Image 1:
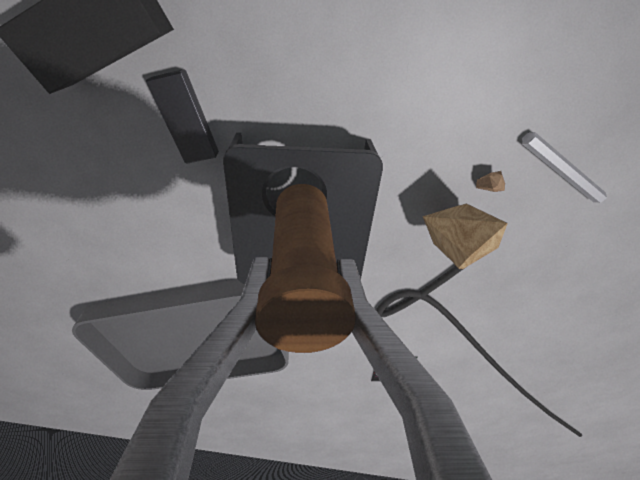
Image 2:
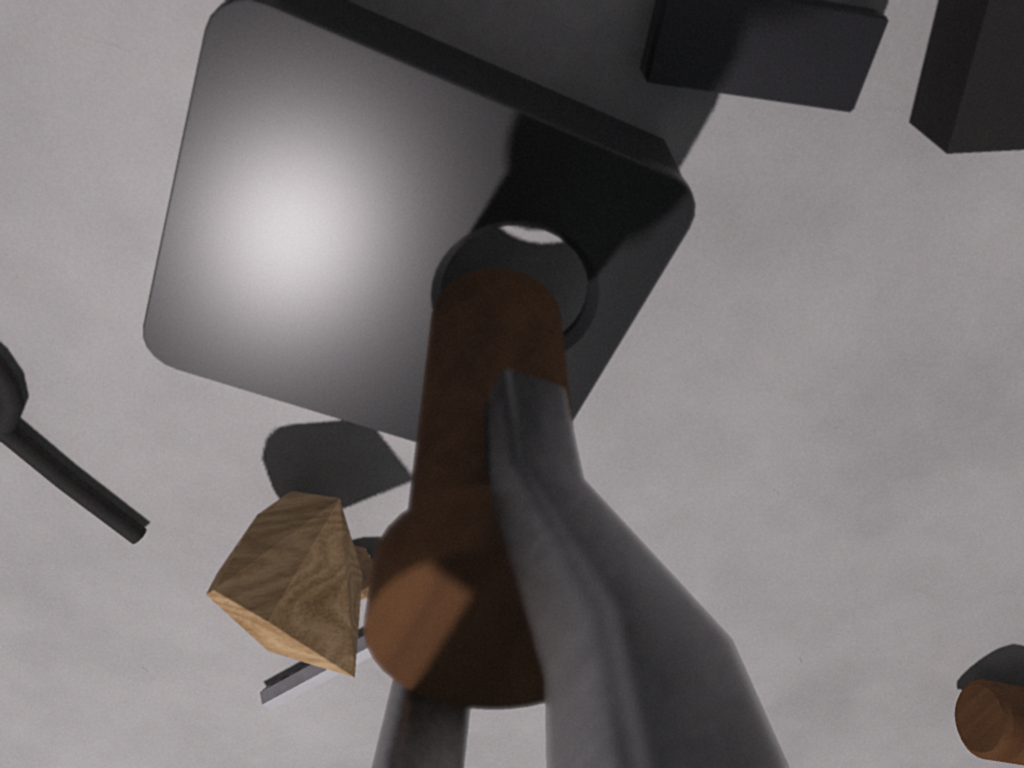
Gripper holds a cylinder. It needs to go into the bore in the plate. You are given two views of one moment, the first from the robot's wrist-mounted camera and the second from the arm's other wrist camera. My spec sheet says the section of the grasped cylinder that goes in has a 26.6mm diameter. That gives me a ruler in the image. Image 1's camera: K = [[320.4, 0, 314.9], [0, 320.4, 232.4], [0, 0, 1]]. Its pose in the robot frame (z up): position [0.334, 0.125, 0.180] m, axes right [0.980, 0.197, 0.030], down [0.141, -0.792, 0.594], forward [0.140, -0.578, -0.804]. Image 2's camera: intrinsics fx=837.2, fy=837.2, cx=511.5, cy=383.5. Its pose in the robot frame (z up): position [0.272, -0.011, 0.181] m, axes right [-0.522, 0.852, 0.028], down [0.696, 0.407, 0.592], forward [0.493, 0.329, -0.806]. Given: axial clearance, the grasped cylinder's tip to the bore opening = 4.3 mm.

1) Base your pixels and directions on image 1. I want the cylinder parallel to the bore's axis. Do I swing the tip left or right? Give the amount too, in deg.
right, 1 deg

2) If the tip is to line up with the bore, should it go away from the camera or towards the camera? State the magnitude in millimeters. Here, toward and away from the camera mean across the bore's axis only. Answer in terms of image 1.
towards, 2.6 mm

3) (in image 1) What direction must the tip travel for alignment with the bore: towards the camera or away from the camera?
towards
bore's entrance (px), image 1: (294, 195)
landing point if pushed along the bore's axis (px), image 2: (496, 309)
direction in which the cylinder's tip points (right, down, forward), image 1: [-0.05, -0.60, 0.80]
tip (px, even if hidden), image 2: (496, 319)
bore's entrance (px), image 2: (515, 298)
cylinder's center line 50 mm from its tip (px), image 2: (495, 492)
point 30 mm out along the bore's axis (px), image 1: (293, 228)

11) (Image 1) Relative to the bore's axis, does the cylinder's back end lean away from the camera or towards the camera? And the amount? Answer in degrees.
0 deg

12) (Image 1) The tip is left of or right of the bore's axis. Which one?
right
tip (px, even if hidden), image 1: (301, 204)
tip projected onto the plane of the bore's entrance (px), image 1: (301, 200)
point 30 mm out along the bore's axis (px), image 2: (520, 383)
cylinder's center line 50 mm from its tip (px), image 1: (304, 269)

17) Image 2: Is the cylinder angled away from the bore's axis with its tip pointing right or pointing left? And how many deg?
right, 1 deg
